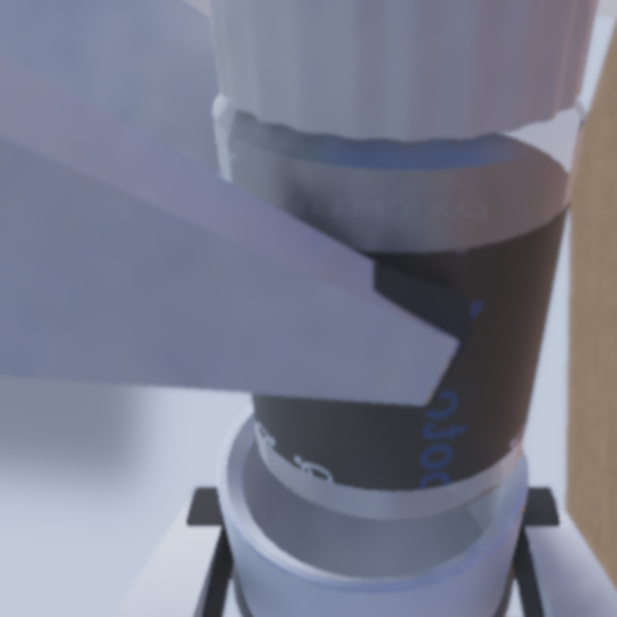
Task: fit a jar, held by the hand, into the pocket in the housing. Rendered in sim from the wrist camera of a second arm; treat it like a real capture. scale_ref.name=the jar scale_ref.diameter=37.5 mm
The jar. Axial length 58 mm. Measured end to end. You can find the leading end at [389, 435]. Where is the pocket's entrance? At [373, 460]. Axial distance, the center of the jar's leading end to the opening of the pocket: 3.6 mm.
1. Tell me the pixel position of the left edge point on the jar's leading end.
[273, 433]
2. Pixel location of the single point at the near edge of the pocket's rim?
[370, 569]
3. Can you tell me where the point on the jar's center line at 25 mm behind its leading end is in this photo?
[394, 274]
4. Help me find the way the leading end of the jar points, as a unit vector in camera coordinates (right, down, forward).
[-0.01, 0.73, 0.69]
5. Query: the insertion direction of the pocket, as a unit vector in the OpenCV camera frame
[0.00, 0.66, 0.75]
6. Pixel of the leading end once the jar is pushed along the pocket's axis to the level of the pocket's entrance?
[389, 452]
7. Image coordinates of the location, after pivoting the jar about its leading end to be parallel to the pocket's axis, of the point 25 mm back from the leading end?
[393, 284]
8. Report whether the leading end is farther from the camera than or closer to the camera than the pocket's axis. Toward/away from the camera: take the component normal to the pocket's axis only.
farther
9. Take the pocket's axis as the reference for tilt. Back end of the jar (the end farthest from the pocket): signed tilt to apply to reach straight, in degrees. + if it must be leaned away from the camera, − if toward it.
-5.5°
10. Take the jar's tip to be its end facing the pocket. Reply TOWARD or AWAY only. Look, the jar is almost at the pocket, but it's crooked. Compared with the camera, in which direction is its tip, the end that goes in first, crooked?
TOWARD
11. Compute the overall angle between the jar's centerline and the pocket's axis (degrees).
5.5
